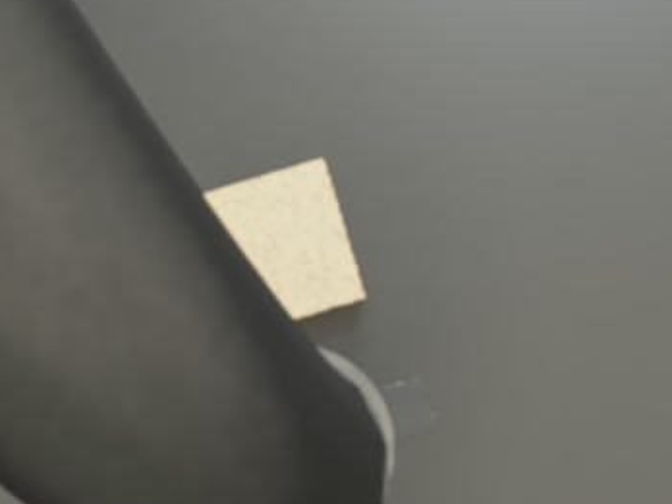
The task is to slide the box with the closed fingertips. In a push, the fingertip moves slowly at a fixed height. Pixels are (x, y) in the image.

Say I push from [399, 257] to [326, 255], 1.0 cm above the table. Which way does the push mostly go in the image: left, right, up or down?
left

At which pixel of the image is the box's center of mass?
[278, 249]

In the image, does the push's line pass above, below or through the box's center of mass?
Through it

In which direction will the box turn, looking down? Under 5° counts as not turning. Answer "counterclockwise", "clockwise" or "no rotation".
no rotation
